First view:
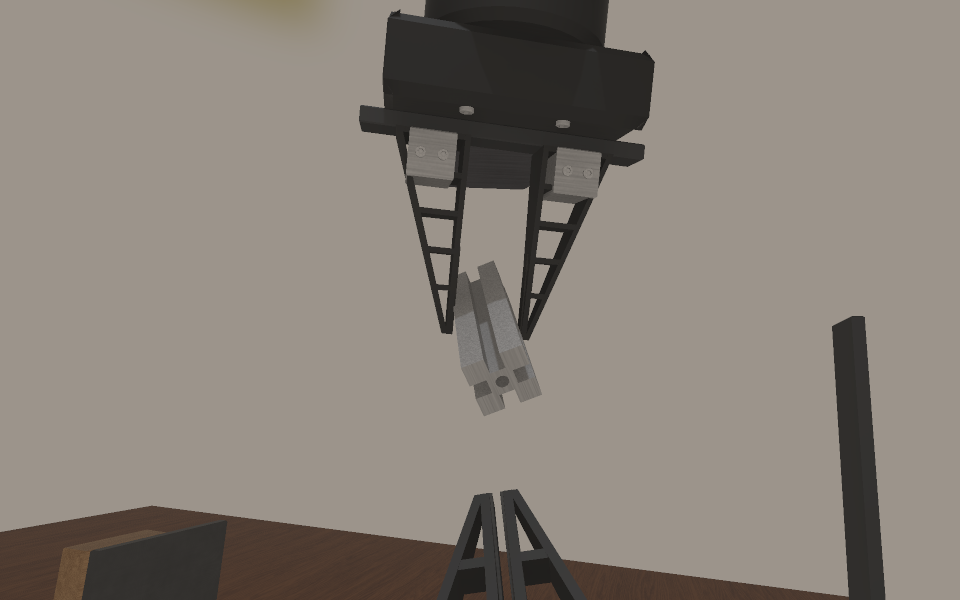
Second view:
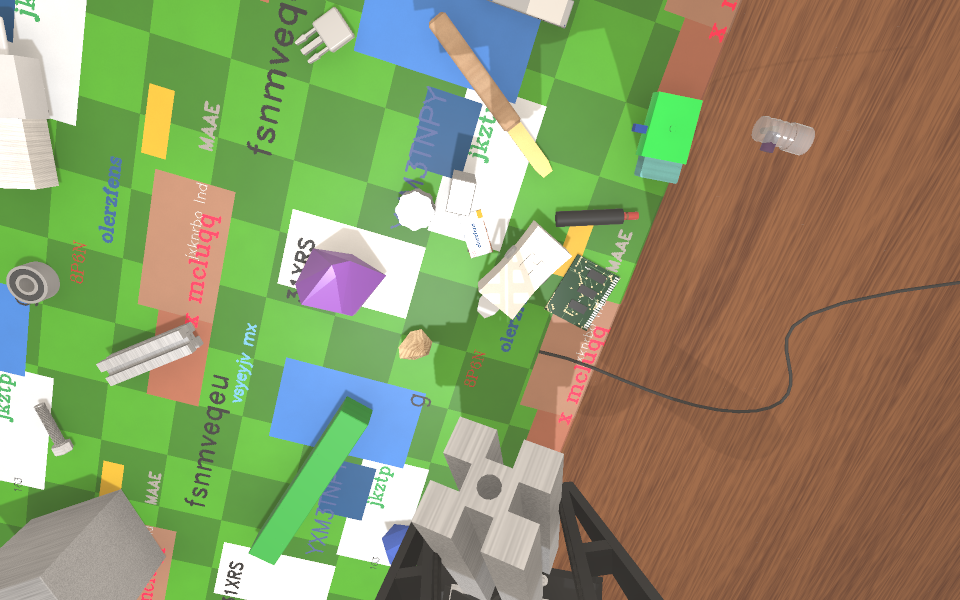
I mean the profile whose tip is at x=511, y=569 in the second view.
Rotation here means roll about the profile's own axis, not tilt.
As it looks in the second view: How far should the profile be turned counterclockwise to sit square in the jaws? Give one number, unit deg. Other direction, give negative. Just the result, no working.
29
